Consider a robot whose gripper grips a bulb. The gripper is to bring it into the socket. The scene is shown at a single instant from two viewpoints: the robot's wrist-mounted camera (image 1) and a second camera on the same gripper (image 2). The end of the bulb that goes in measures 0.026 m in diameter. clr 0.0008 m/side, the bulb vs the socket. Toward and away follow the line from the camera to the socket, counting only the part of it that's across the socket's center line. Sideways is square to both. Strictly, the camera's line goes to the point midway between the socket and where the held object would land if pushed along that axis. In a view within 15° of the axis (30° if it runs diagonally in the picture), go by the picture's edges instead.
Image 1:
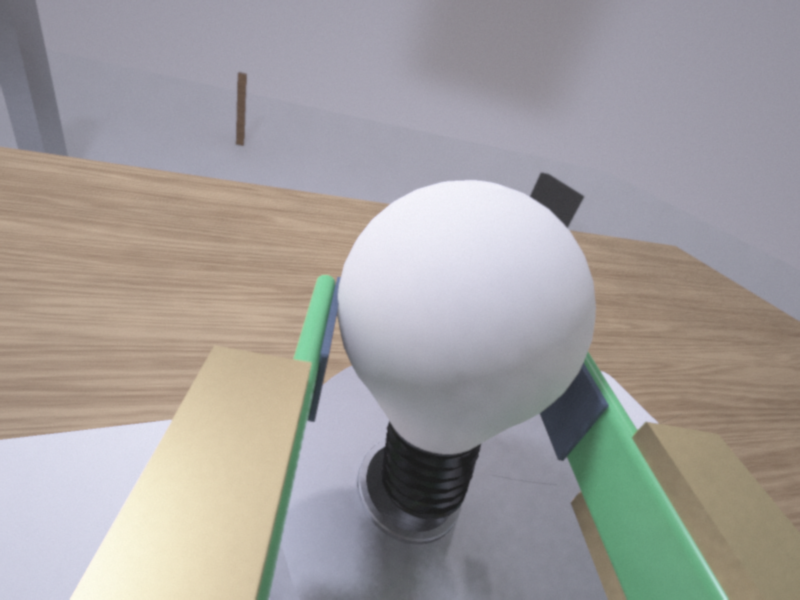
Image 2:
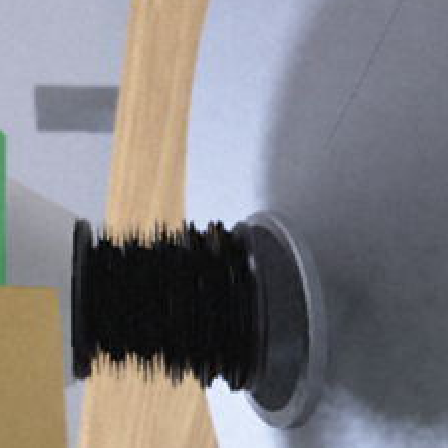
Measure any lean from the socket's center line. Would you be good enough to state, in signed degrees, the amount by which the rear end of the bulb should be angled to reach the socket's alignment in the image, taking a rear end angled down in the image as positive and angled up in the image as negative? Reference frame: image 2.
+1.6°

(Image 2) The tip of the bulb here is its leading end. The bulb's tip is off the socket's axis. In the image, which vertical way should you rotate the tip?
Up

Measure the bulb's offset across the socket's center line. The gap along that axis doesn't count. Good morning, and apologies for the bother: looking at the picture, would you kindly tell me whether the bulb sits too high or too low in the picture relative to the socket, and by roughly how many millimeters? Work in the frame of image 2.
Too high, by 1.5 mm

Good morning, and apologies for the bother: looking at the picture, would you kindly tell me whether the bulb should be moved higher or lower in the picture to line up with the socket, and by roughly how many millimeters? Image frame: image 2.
Lower, by 1.5 mm

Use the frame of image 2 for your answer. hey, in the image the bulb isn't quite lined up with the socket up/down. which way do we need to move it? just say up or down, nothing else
down

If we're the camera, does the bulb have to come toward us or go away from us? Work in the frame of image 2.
away from us

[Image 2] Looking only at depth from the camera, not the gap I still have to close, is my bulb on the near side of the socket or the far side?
It's on the near side.

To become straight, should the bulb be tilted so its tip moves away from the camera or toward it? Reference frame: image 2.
It should be tilted so its tip moves away from the camera.

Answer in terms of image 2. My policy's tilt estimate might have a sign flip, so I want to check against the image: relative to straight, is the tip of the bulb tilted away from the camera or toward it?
The tip is tilted toward the camera.

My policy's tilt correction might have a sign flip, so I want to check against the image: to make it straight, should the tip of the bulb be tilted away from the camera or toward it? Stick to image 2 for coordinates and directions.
The tip should be tilted away from the camera.
